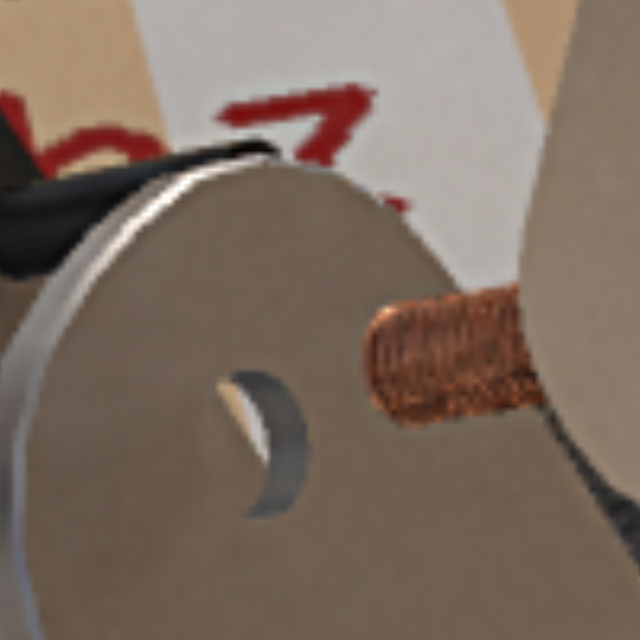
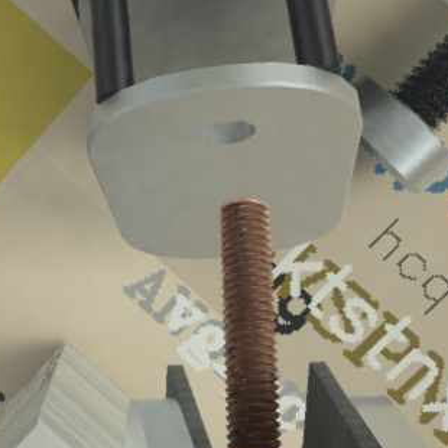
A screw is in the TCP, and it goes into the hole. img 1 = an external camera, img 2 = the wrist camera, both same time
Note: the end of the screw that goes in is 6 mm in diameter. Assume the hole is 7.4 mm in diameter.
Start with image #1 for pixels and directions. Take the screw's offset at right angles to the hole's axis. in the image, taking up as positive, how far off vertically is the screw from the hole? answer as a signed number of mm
+2.7 mm
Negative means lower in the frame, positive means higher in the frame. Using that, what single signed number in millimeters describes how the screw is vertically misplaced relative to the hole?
+2.7 mm
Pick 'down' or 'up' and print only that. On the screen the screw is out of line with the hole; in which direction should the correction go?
down
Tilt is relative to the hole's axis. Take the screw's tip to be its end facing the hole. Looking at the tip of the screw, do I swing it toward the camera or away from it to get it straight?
Toward
